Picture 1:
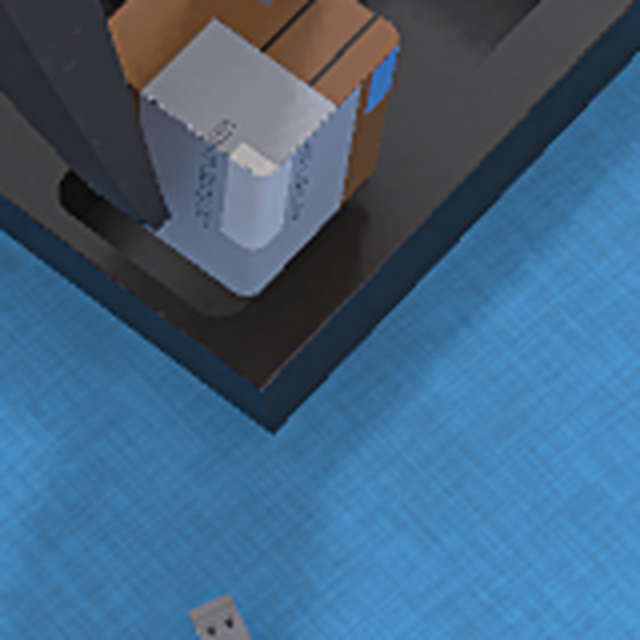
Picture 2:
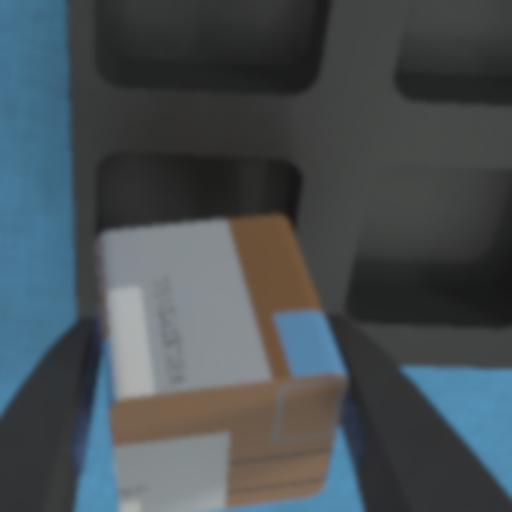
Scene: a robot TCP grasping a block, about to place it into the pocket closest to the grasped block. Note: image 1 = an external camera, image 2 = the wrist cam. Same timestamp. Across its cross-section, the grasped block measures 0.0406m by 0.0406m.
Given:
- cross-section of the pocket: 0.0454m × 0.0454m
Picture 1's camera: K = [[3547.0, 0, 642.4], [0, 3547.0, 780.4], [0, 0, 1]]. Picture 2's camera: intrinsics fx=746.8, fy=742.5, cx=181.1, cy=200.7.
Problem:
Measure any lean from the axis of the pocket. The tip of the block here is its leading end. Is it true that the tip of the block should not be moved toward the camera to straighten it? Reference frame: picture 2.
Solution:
Yes
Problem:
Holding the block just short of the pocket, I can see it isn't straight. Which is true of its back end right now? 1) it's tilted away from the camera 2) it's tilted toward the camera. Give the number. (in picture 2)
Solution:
1
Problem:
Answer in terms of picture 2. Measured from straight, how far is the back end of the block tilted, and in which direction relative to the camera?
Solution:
8°, away from the camera
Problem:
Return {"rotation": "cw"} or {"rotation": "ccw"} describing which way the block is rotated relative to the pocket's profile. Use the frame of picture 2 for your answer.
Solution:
{"rotation": "ccw"}
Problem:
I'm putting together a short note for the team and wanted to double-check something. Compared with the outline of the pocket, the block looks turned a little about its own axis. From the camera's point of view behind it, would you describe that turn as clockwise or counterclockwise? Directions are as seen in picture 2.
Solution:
Counterclockwise
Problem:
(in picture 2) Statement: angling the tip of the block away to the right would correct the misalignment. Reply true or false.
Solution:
true
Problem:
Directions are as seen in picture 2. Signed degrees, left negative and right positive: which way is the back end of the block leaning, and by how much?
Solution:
+8°
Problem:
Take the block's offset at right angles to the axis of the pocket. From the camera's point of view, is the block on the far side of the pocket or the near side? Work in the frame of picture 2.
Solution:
The far side
